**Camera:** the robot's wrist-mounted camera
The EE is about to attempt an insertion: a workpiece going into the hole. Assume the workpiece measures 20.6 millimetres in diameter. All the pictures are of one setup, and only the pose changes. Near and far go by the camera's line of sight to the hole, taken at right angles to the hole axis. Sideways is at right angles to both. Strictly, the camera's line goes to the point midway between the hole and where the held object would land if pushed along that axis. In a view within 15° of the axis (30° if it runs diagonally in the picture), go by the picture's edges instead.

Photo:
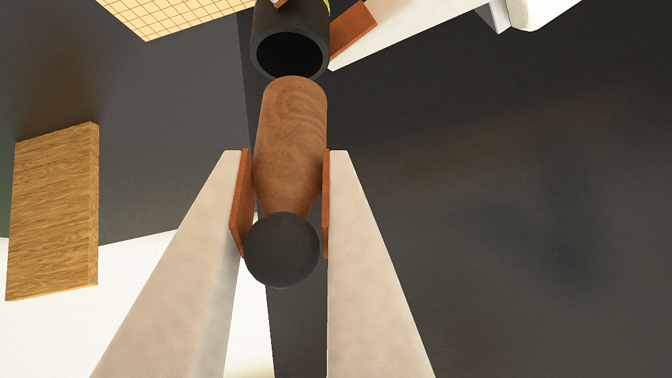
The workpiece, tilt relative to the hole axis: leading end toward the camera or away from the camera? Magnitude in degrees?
10 degrees away
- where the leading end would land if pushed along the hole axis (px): x=296, y=61

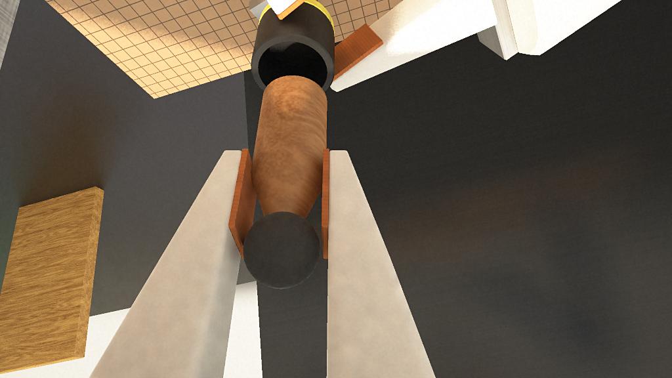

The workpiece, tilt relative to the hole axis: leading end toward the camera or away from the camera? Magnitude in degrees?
0 degrees
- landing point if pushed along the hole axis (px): x=296, y=83

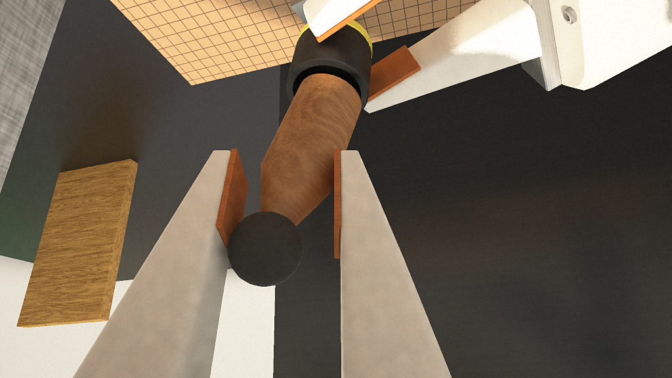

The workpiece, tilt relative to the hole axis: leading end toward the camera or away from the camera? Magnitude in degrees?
4 degrees toward
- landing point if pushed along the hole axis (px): x=331, y=90

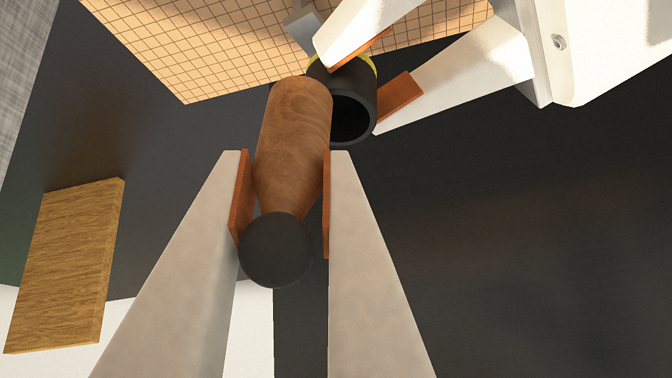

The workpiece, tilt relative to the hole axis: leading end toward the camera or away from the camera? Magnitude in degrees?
0 degrees
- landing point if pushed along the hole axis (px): x=302, y=96

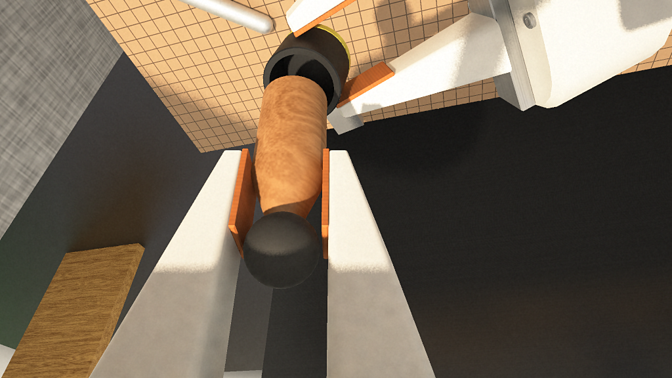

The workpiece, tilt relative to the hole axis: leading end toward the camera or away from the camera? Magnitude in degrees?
8 degrees toward
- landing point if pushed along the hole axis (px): x=301, y=88

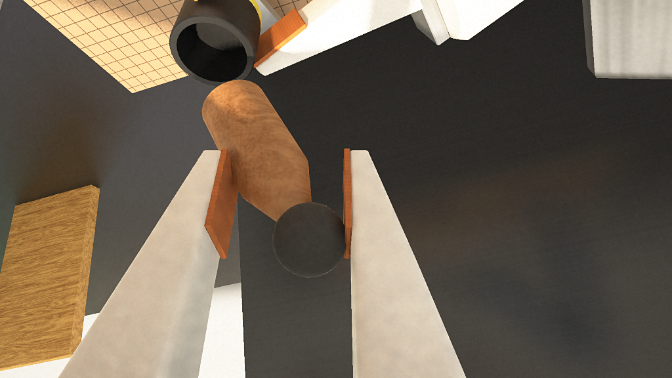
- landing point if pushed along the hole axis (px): x=241, y=71

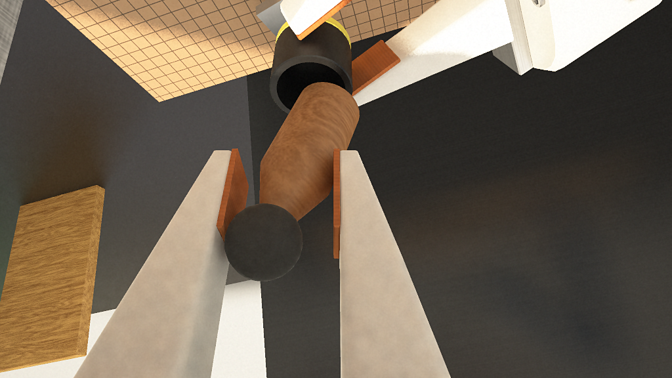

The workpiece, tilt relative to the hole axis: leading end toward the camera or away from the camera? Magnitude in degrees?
4 degrees away
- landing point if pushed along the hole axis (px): x=329, y=98

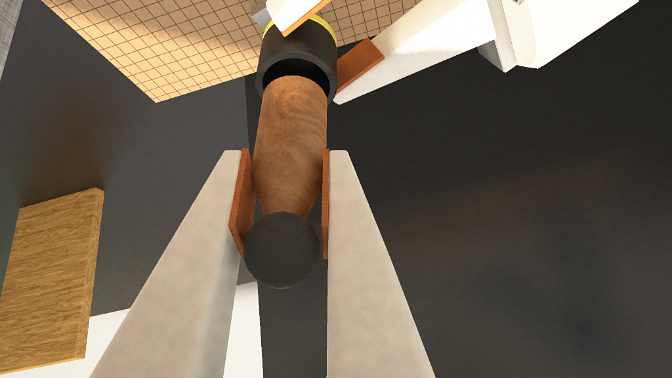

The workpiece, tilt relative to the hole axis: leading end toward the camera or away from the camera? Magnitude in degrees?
0 degrees
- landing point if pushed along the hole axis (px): x=296, y=87
